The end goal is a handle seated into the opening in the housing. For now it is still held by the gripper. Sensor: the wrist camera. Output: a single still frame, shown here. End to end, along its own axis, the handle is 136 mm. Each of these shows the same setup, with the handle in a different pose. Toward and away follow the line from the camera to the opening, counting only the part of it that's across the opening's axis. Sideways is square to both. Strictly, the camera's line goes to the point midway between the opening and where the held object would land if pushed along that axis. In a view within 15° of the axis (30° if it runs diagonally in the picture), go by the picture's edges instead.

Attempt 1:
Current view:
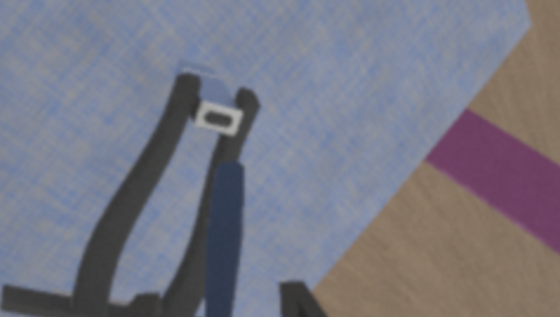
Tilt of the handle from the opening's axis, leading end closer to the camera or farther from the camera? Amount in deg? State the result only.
9° farther
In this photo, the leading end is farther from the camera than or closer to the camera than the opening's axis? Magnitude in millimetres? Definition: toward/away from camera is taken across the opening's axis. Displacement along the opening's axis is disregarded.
3 mm farther
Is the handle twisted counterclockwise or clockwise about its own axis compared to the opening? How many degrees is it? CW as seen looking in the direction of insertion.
25° counterclockwise
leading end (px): (230, 164)
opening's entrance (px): (218, 119)

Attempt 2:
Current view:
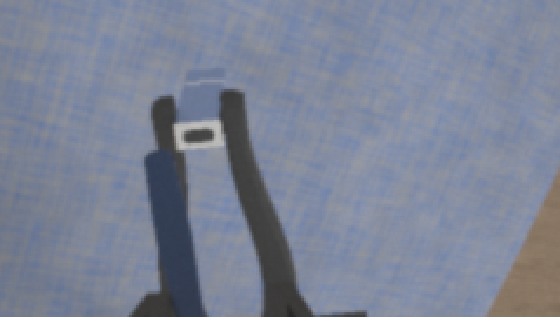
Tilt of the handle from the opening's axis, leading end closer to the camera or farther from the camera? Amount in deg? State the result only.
3° farther
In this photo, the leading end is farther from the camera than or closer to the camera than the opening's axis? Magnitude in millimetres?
4 mm farther
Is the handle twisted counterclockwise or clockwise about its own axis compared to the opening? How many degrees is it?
0°
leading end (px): (157, 153)
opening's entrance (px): (198, 136)

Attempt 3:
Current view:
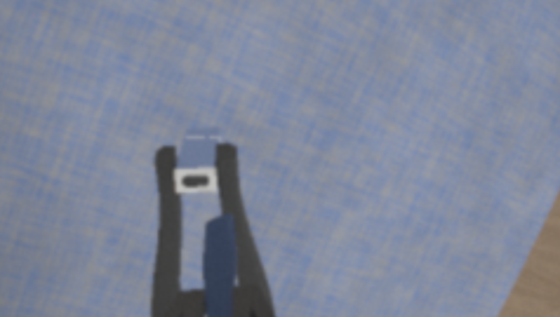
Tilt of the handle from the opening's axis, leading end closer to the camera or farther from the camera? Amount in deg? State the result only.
11° farther
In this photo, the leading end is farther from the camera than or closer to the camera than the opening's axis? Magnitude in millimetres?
2 mm closer
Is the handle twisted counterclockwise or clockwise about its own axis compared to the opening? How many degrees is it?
18° counterclockwise
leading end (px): (219, 219)
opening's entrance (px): (195, 181)
